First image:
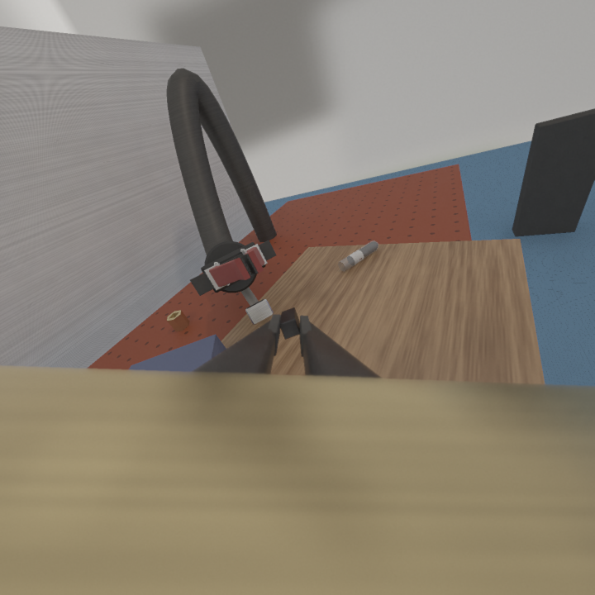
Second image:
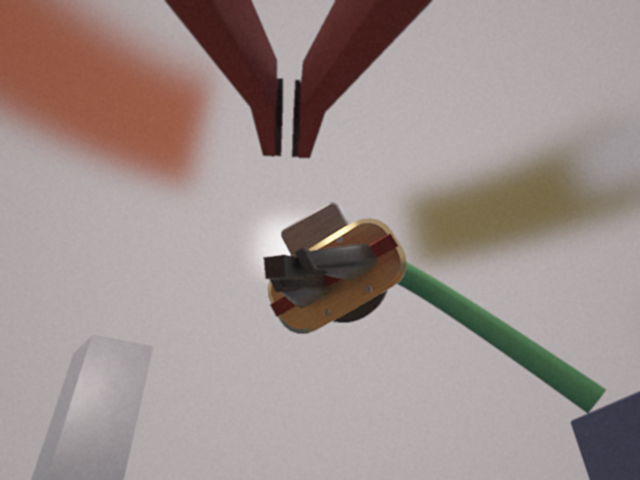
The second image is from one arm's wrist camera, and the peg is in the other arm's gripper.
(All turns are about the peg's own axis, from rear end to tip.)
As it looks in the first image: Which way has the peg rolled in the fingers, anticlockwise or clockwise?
Anticlockwise
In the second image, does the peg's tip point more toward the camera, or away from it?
Toward
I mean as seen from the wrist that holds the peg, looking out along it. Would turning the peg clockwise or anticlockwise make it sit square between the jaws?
Clockwise
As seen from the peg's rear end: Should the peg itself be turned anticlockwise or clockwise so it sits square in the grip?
Clockwise
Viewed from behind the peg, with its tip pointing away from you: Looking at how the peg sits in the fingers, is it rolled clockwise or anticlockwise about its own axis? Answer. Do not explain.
Anticlockwise
